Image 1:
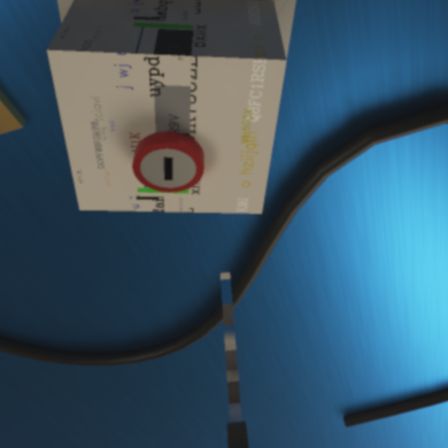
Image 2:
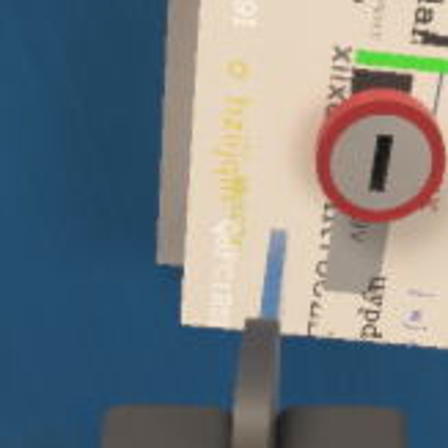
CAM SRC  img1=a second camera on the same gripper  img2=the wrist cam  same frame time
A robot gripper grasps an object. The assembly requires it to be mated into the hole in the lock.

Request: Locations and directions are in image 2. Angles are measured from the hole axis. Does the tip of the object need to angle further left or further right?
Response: Further left
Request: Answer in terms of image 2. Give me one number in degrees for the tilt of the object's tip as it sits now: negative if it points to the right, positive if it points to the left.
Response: -3°
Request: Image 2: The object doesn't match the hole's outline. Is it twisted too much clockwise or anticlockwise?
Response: anticlockwise
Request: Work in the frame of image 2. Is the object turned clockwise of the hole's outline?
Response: No.
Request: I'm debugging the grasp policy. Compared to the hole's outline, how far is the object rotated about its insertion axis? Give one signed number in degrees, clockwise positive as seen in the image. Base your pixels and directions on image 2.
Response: -5°
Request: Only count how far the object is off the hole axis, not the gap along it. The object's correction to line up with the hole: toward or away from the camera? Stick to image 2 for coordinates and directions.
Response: Away
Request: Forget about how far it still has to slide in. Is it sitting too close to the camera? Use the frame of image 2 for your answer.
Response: Yes
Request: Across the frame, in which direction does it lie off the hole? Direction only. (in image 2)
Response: left
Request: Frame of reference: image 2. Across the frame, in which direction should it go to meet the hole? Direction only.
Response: right
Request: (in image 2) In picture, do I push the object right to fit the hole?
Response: Yes
